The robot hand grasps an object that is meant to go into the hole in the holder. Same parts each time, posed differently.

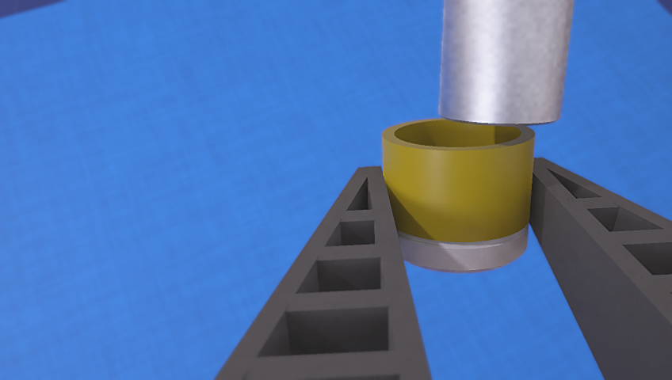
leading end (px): [497, 117]
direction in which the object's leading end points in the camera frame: [0.01, 0.96, 0.28]

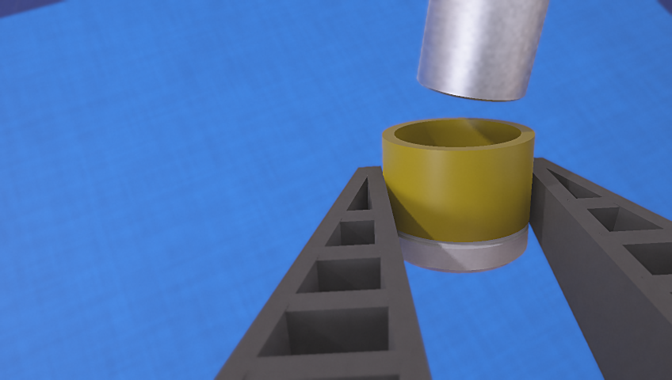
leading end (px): [469, 87]
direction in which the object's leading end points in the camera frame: [-0.09, 0.90, 0.42]

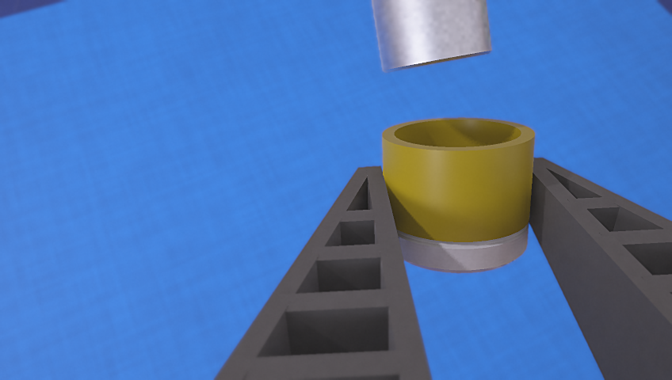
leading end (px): [436, 63]
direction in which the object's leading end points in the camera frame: [0.18, 0.97, 0.19]

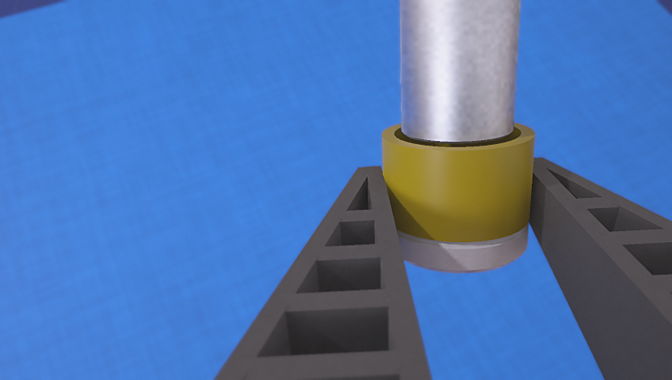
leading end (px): [456, 131]
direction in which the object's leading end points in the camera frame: [0.05, 0.95, 0.32]

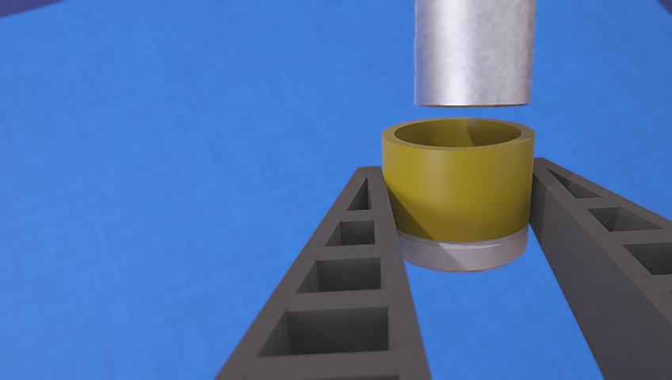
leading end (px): [470, 105]
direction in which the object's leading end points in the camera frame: [0.02, 0.98, 0.20]

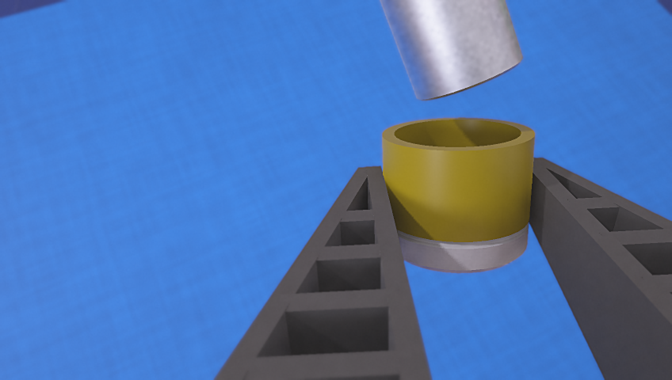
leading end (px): [468, 79]
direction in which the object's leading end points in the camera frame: [0.39, 0.89, 0.25]

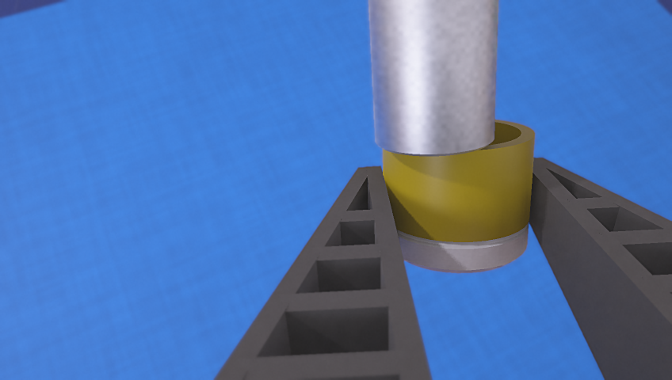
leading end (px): [433, 140]
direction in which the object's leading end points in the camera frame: [0.07, 0.94, 0.34]

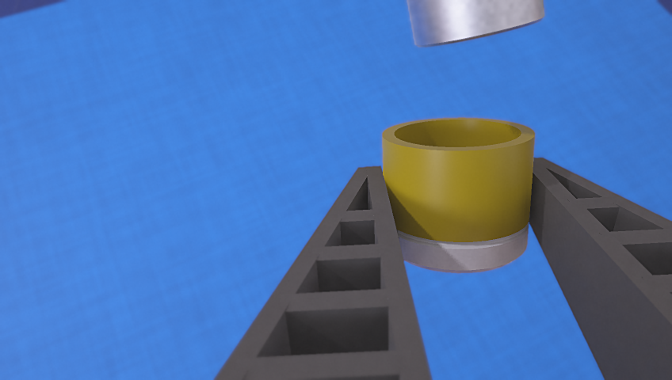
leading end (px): [477, 33]
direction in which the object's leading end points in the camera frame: [0.23, 0.93, 0.30]
